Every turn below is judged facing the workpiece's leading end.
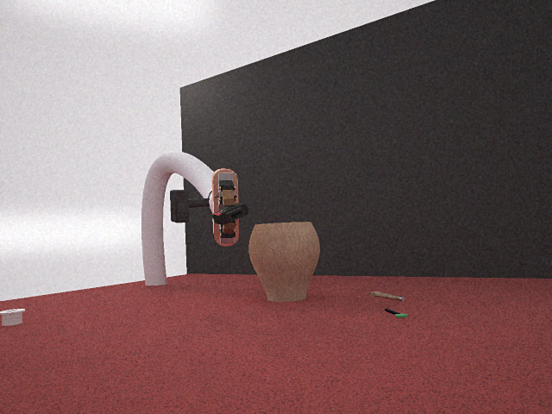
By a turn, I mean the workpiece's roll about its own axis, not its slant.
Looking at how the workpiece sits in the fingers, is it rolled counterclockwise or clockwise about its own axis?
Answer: counterclockwise
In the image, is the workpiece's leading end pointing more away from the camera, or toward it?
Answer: toward
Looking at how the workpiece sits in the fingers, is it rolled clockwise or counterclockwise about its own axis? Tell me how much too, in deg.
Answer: counterclockwise, 19.0°
